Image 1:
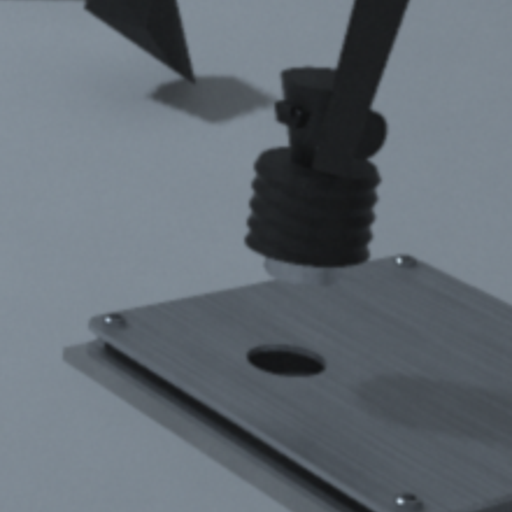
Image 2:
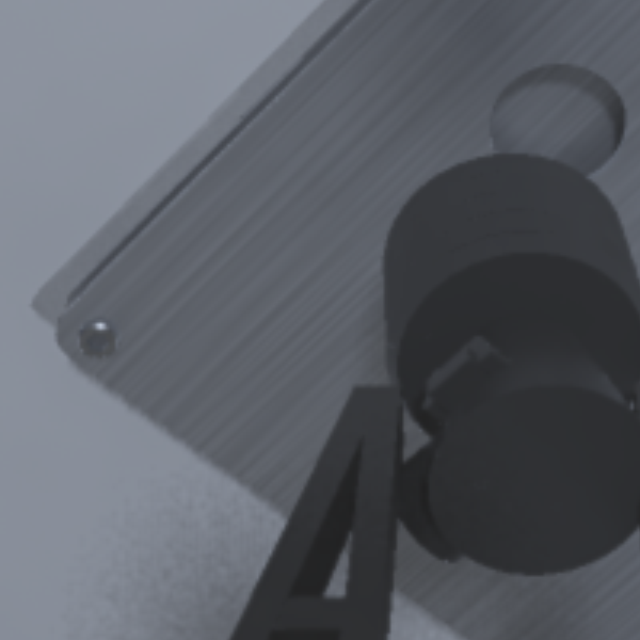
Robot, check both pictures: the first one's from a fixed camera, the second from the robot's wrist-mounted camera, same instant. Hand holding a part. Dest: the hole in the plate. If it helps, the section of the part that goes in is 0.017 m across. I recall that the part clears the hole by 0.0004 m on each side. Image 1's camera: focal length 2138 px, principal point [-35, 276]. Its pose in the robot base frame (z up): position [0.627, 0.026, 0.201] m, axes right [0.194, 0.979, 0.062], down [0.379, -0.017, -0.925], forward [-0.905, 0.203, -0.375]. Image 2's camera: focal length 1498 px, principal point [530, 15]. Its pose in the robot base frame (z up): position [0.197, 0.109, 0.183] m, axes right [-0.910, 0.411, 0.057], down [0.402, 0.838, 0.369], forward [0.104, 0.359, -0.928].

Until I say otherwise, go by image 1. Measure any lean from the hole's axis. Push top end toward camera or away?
toward
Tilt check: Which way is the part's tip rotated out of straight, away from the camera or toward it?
The tip is rotated 3° toward the camera.
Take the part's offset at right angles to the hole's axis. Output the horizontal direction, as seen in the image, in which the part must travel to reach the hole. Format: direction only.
left
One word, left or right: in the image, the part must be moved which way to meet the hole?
left
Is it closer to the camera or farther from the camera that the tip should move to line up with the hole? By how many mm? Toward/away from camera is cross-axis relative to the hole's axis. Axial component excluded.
8 mm farther
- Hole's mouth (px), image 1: [286, 360]
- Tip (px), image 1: [303, 273]
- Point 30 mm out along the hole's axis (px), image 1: [302, 234]
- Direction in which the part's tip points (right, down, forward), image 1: [-0.07, 0.94, 0.33]
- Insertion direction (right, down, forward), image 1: [-0.06, 0.93, 0.37]
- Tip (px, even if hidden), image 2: [500, 234]
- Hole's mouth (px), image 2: [558, 127]
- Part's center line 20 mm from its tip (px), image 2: [518, 334]
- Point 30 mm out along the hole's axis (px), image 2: [578, 247]
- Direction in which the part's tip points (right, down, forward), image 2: [-0.11, -0.37, 0.92]
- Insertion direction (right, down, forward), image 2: [-0.06, -0.37, 0.93]
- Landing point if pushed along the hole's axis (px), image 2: [493, 140]
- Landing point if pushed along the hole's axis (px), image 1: [290, 376]
